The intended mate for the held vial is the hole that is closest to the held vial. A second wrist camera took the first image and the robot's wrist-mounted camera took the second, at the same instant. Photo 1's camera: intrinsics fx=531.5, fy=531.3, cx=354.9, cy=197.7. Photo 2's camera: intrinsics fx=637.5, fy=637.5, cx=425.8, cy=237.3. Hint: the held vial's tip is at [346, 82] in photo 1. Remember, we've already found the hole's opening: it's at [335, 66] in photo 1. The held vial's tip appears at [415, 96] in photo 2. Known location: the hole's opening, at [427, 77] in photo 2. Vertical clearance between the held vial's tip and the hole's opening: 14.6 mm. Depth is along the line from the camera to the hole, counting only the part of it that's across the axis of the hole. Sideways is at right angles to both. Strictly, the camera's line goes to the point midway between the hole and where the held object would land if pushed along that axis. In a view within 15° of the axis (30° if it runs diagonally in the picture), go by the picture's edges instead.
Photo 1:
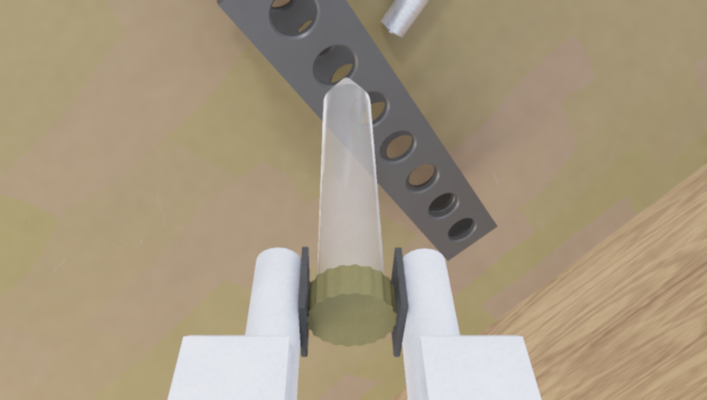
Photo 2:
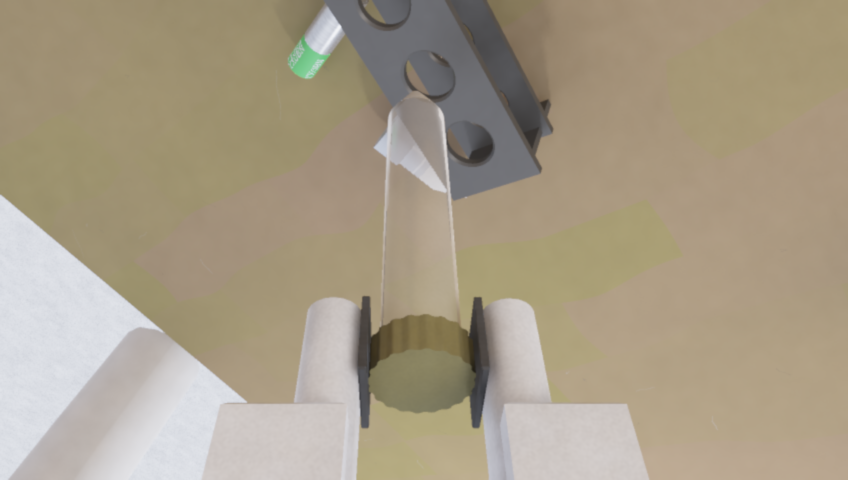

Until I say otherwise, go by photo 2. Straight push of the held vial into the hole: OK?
Not yet. Swing the held vial's back end 16° to the left and 9° away from the viewer, pivoting on its tip. Then slide it straight in.
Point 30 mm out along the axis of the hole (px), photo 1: [359, 101]
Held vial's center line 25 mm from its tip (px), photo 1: [347, 115]
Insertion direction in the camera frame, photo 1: [-0.34, -0.63, 0.70]
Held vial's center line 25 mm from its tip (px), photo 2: [416, 136]
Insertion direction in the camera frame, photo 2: [0.29, -0.64, 0.71]
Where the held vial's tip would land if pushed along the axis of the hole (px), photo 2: [427, 77]
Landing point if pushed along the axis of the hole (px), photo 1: [335, 66]
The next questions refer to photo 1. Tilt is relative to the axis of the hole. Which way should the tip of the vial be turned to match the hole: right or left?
Left
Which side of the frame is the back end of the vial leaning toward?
Left
